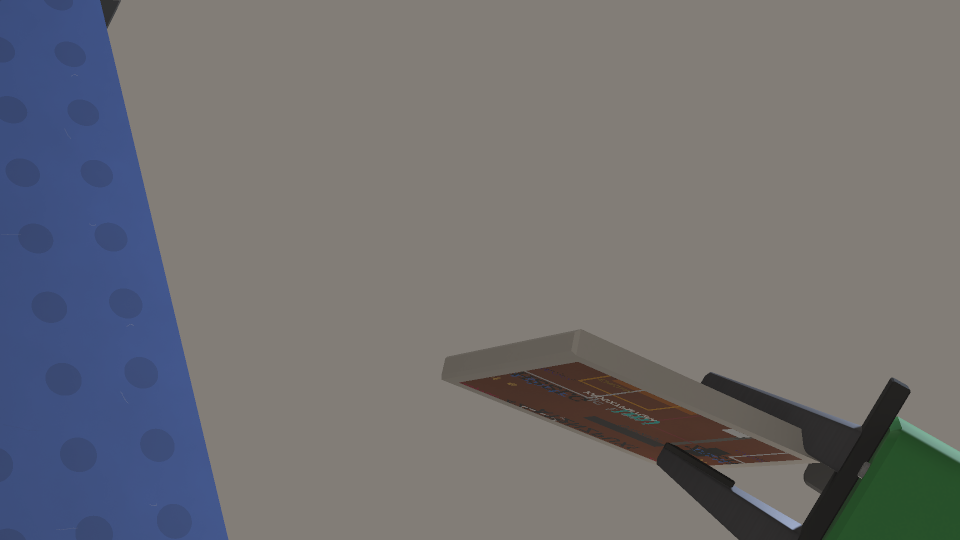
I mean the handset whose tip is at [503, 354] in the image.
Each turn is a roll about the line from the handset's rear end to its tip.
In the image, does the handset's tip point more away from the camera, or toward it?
Toward
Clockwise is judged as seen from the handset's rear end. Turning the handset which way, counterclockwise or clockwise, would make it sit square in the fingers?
Counterclockwise
